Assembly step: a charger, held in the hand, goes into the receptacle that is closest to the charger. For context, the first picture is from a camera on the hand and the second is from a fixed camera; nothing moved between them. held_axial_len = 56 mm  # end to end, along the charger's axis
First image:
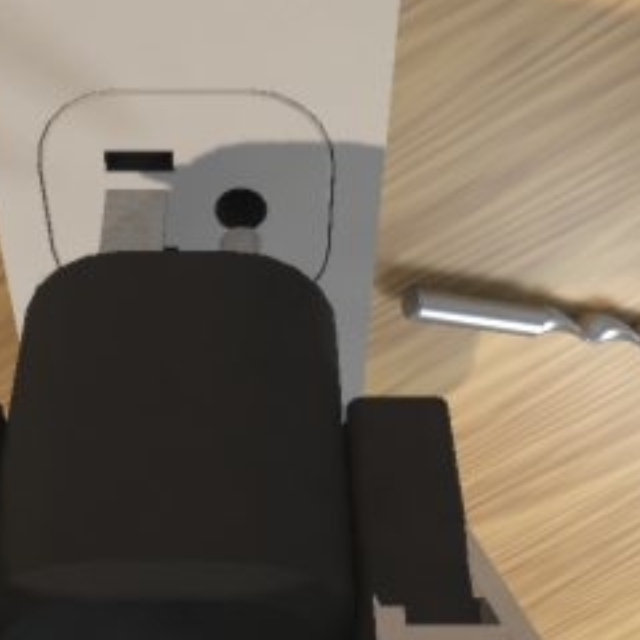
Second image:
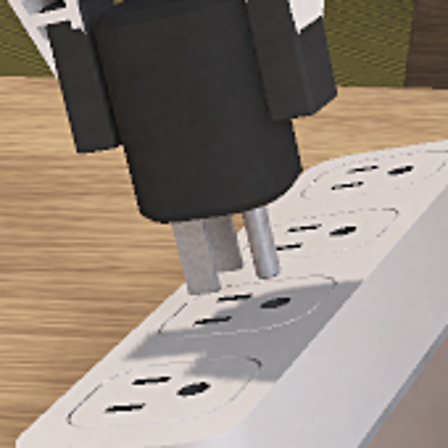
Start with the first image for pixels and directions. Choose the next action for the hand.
It's lined up and straight, so push it straight in.
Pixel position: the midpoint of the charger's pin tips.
x=188, y=242
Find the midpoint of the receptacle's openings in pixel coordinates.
x=188, y=210
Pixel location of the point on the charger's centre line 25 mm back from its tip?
x=180, y=404
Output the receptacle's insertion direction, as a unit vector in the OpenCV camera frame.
[-0.01, -0.78, 0.63]
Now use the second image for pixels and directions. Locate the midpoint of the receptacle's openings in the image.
x=247, y=306
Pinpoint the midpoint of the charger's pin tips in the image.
x=241, y=279
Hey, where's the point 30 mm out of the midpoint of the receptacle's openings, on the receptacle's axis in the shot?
x=212, y=159
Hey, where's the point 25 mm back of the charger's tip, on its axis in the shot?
x=212, y=156
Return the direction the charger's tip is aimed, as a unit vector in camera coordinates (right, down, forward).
[0.27, 0.91, 0.33]
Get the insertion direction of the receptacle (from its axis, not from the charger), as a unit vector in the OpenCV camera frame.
[0.27, 0.90, 0.33]
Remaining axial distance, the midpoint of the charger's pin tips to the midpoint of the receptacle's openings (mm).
6 mm
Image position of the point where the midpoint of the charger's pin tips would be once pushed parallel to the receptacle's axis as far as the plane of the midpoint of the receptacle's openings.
x=247, y=306
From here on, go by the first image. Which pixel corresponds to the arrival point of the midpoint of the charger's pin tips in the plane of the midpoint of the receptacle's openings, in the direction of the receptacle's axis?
x=189, y=210
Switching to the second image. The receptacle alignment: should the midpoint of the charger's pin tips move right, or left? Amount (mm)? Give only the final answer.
0 mm
